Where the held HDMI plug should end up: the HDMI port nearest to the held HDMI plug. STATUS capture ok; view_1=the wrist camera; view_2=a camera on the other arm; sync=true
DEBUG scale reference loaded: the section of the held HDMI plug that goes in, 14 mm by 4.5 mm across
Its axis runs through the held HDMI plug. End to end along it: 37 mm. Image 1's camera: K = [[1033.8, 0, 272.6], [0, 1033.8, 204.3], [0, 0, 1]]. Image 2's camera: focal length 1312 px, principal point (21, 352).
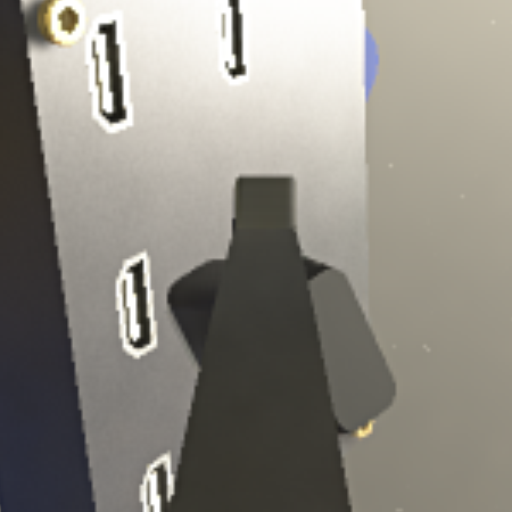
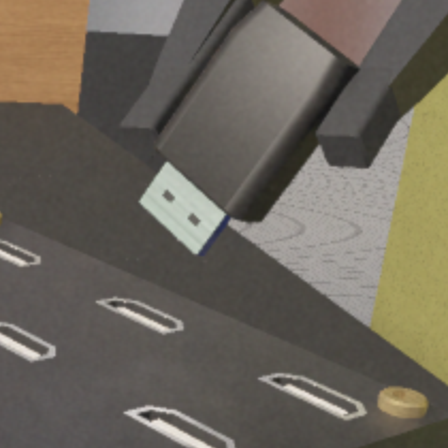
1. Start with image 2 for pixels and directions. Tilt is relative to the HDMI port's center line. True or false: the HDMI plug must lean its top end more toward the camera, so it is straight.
False

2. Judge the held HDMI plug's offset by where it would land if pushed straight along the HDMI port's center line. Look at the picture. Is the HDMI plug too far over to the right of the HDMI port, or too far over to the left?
right

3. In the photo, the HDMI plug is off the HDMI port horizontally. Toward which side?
The right side

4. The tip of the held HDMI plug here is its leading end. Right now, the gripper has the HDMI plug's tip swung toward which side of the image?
Left

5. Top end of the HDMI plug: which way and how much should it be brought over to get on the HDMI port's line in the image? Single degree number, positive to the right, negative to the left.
-27°

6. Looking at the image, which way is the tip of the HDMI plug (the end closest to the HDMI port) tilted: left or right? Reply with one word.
left

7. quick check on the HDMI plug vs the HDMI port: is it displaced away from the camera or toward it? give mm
away from the camera, 1.5 mm

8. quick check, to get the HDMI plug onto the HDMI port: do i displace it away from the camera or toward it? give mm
toward the camera, 1.5 mm
